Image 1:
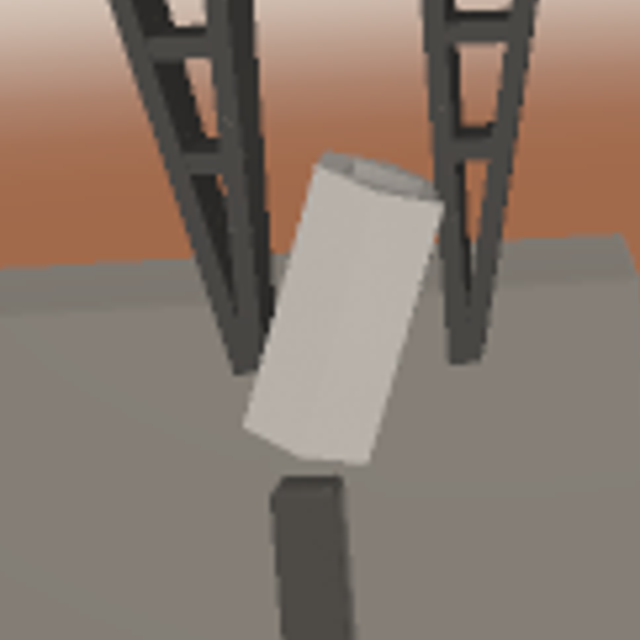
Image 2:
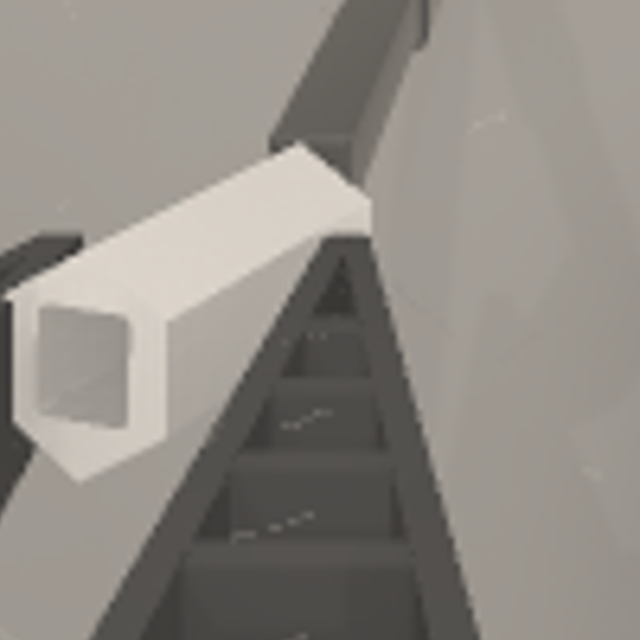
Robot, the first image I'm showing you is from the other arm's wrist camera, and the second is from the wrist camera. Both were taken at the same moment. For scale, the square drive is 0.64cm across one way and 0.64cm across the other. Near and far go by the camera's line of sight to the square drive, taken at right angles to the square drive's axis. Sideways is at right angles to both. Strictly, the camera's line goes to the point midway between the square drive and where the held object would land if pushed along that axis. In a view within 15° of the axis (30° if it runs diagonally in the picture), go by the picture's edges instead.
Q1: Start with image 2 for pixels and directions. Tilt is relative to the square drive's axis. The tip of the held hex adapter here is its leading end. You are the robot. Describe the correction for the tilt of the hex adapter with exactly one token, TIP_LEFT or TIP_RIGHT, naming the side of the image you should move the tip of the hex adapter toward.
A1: TIP_LEFT

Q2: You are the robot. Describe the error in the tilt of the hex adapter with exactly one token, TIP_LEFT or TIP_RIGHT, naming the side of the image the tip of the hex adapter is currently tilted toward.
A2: TIP_RIGHT

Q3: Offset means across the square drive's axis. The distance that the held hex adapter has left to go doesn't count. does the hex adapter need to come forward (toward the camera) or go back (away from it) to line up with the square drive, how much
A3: forward, 3 mm

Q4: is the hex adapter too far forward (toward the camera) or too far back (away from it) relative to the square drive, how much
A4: too far back, 3 mm

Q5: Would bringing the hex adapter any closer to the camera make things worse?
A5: No
